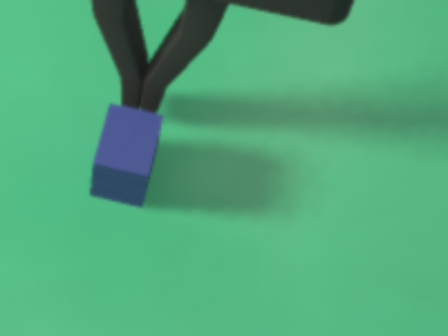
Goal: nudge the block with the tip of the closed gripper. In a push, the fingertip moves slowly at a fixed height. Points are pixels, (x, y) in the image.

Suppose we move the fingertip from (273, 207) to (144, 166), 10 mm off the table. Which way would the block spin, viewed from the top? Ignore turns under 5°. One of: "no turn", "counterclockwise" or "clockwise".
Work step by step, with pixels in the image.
In the image, it goes mostly left.
The center of mass is at (125, 156).
The push's line passes through the center of mass.
Pushing left, through the center of mass, slides it with almost no turn.
Answer: no turn
